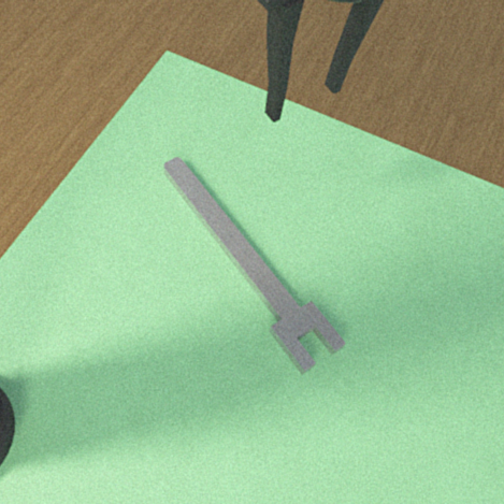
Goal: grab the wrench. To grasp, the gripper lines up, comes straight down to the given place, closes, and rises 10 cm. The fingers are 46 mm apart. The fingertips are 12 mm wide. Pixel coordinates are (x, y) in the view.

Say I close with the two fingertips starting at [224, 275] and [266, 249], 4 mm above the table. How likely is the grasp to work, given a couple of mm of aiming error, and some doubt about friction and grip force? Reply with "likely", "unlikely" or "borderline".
likely
